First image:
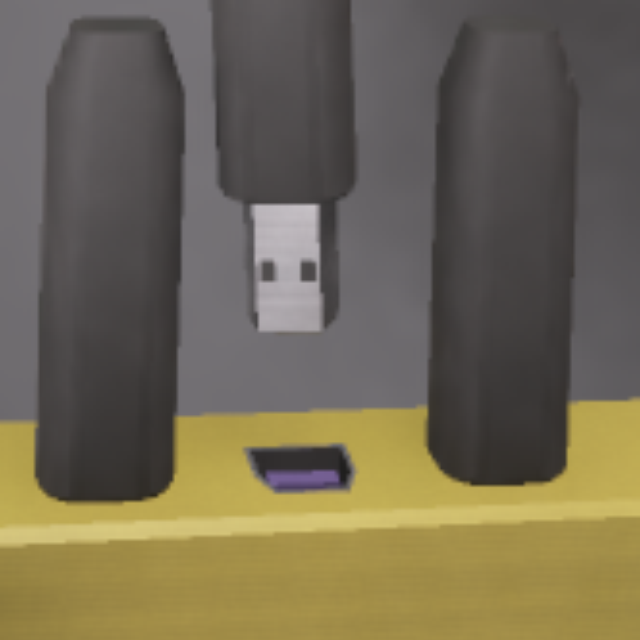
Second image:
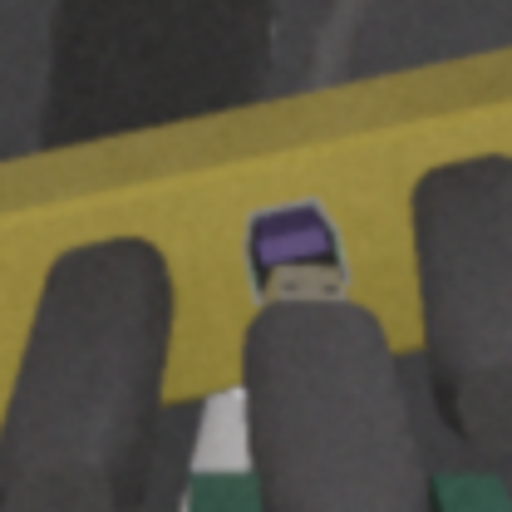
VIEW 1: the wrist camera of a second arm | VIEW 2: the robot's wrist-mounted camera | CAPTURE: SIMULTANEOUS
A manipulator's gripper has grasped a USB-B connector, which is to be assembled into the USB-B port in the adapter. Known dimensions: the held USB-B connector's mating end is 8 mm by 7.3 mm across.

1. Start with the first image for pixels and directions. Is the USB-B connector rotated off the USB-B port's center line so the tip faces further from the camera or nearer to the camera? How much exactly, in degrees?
further, 4.1 degrees
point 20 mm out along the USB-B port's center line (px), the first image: [310, 246]
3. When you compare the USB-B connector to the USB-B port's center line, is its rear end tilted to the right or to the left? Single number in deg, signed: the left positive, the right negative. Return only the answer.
3.8
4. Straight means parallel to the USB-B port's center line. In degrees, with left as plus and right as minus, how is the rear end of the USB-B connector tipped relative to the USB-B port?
+3.8°
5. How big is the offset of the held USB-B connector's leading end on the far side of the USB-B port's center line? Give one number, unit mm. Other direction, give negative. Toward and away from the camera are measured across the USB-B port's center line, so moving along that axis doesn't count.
0
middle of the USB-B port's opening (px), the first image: [303, 468]
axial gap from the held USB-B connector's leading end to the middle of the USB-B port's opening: 14 mm
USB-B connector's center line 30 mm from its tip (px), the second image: [329, 450]
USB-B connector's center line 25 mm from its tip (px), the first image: [282, 40]
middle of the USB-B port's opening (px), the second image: [292, 249]
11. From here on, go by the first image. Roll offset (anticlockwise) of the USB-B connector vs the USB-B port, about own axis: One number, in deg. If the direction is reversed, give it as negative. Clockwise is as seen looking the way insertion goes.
-15.1
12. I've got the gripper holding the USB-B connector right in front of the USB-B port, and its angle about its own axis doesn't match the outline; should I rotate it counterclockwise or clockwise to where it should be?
Rotate it 15.1° counterclockwise.
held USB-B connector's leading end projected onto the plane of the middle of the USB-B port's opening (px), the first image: [288, 469]
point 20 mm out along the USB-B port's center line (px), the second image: [289, 343]
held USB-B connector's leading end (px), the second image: [305, 308]
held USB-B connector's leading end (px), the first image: [293, 314]
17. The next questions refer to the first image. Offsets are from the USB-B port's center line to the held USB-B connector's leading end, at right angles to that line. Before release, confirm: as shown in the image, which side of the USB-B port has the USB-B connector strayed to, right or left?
Left
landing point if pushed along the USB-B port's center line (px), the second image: [306, 245]
